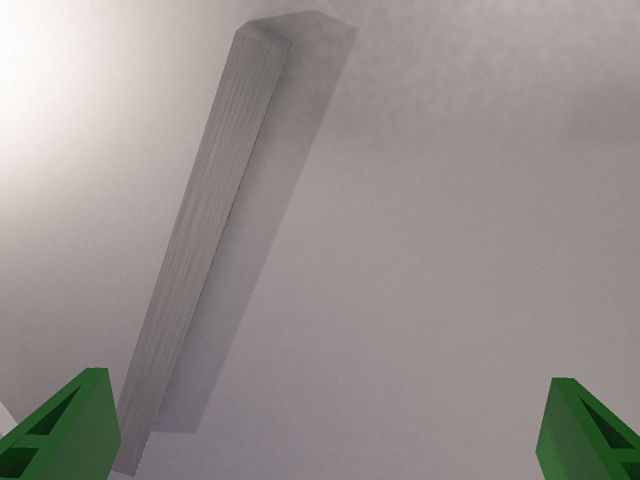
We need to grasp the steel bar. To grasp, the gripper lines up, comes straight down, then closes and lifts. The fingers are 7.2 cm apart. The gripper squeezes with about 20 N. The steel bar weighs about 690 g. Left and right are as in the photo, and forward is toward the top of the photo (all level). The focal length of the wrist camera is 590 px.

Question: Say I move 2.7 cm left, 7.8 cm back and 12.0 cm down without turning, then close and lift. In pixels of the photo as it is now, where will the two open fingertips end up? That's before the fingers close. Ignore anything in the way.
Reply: [177, 349] and [353, 353]

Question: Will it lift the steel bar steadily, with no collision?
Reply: No
